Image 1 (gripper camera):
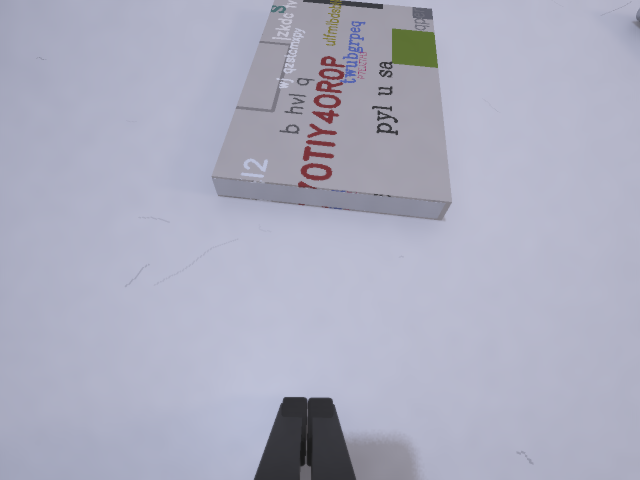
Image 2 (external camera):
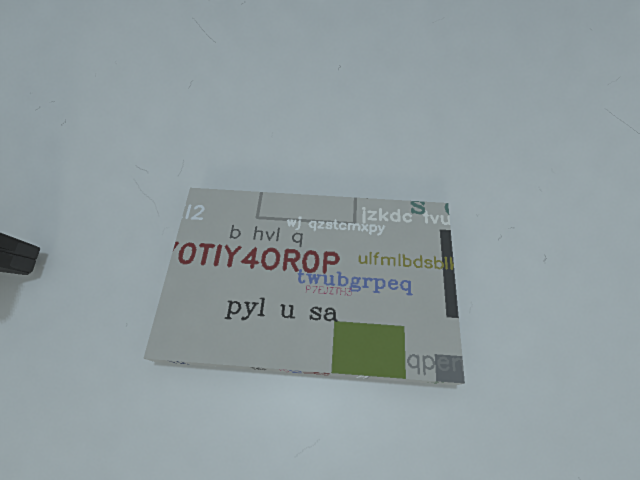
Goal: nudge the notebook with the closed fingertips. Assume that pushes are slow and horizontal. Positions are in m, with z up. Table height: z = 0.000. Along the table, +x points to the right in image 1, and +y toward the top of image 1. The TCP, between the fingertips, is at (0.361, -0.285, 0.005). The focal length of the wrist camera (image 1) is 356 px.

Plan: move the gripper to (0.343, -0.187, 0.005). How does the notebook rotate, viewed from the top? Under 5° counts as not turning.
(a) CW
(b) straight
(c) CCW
a

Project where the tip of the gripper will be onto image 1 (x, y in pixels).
(270, 151)

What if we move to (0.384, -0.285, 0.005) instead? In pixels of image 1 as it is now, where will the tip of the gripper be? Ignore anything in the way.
(390, 408)
